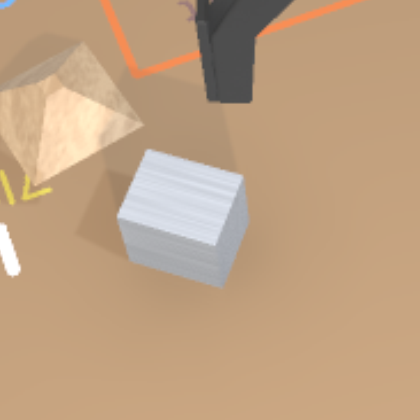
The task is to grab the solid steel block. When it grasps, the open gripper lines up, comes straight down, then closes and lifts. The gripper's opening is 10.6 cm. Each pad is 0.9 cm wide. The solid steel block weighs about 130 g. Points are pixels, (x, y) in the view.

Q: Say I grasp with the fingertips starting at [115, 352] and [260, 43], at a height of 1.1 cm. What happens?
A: It's held firmly, and lifts cleanly.
